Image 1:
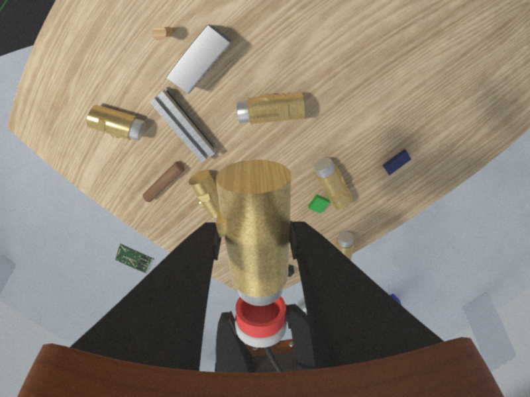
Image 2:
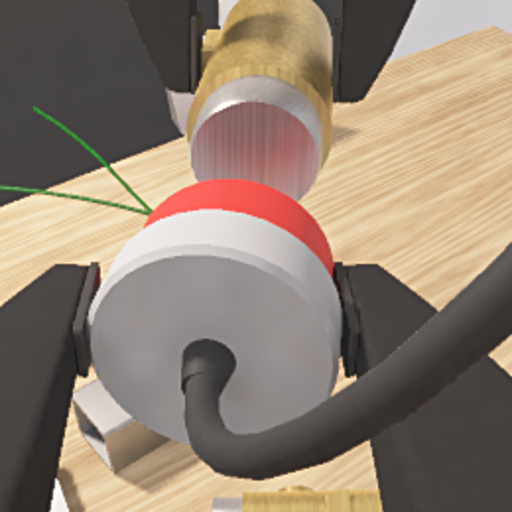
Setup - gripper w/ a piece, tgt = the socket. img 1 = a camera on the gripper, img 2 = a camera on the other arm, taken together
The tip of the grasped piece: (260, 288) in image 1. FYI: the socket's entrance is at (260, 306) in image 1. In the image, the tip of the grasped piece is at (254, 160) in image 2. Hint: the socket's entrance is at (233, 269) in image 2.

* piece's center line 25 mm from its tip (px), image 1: (258, 256)
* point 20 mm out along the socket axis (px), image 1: (260, 285)
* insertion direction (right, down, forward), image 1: [0.00, 0.89, 0.46]
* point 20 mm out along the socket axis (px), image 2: (249, 213)
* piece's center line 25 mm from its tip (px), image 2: (264, 106)
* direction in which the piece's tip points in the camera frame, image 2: [-0.13, 0.50, -0.86]
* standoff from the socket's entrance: 26.2 mm
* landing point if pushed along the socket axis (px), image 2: (234, 226)
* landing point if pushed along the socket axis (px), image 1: (261, 316)
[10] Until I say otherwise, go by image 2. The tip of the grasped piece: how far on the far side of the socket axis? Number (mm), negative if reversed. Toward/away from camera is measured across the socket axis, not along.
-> -7.7
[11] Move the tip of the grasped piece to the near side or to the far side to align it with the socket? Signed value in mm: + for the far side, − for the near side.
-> 7.7
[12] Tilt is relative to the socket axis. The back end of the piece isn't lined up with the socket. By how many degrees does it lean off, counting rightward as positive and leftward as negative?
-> -2.7°
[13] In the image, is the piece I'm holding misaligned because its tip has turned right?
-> Yes
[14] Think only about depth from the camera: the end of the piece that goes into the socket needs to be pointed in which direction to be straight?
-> Toward the camera
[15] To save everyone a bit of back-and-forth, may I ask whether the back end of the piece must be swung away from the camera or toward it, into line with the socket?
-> Away
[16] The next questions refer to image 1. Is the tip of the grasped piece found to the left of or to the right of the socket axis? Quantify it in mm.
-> right, 0.1 mm
